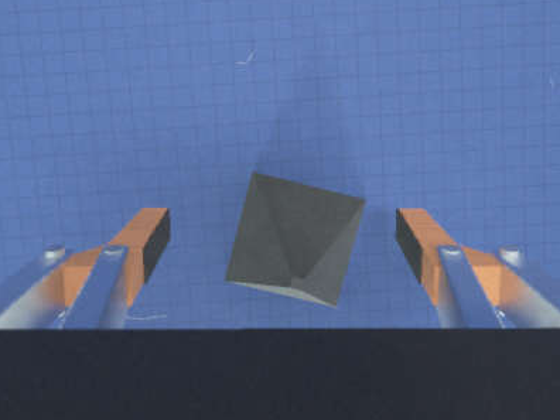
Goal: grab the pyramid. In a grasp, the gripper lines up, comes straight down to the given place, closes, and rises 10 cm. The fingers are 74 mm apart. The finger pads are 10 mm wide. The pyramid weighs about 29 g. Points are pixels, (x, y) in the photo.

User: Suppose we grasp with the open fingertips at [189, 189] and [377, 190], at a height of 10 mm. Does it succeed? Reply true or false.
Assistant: false
